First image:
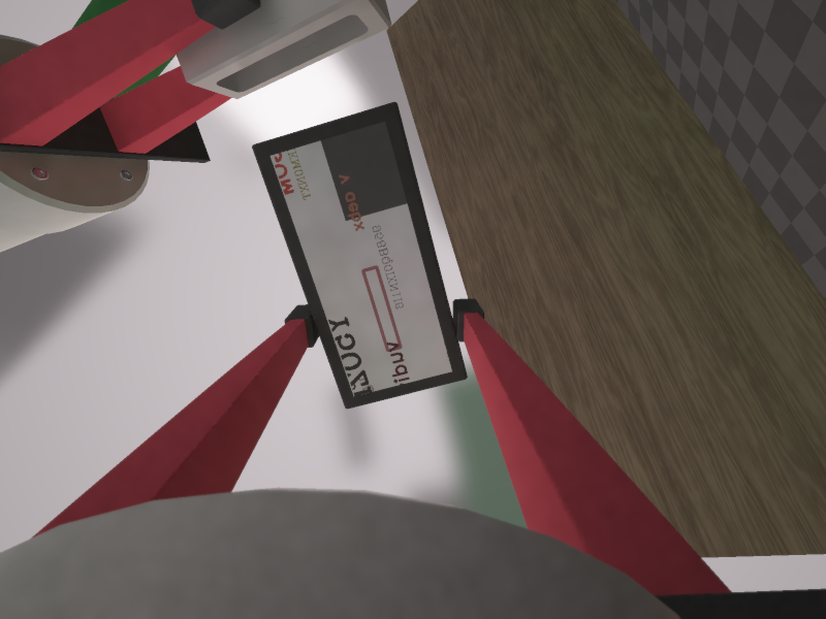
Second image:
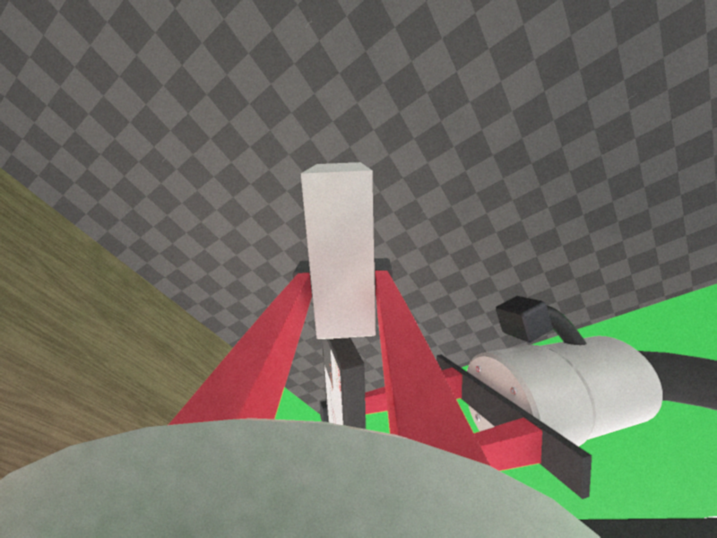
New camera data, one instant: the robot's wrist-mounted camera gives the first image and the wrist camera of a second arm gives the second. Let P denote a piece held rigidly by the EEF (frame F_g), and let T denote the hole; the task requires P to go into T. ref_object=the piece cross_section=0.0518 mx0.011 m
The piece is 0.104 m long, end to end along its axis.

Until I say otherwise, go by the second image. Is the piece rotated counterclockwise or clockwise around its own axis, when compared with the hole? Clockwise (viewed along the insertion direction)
Clockwise
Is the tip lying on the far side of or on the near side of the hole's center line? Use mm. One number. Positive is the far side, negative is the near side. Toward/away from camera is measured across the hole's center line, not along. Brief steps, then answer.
The second image: tip at (339, 336), hole at (343, 301)
The first image: tip at (326, 126), hole at (290, 58)
Let g be the gap along the axis, d the offset away from the second image's camera, and s the offset to the right in the second image
s ≈ -3.5 mm
In the second image it looks 18.0 mm out along the axis: 0.89 g - 0.46 d - 0.01 s = 18.0
In the first image it looks 4.8 mm across the axis (right is positive): 0.91 d - 0.41 s = 4.8
Solving: g = 22.1 mm, d = 3.7 mm
So: 3.7
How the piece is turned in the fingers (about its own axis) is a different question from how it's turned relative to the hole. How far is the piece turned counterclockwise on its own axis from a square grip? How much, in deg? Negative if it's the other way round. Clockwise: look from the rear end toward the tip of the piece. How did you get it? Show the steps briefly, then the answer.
Across its tip, its midline runs from (329, 337) to (348, 334)
Square in the fingers, that would run from (329, 338) to (348, 334)
So it's rolled about 1° counterclockwise
So: 1
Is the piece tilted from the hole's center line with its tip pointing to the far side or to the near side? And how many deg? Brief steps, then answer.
Tip at (339, 336)
50 mm back along its center line: (343, 409)
If it were straight, that would be at (344, 409)
The difference has a component of 0.0 px to the near side
At about 1.36 px/mm, that's 0.0 / 1.36 = 0.0 mm
Its rear end leans asin(0.0 / 50) = 0° that way
So: 0 deg
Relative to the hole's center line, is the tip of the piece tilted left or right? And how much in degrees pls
0 deg
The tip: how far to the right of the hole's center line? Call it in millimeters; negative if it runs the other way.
-3.5
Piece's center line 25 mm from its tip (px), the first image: (348, 198)
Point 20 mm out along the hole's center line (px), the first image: (310, 122)
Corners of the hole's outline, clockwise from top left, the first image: (212, 83), (354, 12), (370, 31), (240, 93)
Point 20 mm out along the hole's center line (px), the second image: (345, 335)
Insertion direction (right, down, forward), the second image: [-0.04, -0.94, -0.35]
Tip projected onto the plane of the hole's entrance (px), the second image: (336, 298)
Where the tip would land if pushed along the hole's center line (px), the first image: (304, 57)
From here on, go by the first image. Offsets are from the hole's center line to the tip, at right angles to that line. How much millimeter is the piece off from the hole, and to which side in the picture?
4.7 mm to the right
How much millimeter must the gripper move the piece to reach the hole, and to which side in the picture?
4.7 mm to the left
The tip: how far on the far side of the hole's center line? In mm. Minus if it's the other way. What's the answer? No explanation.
1.8
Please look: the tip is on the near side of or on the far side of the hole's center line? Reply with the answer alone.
Far side
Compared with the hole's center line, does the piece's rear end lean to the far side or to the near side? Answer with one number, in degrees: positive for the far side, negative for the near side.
0
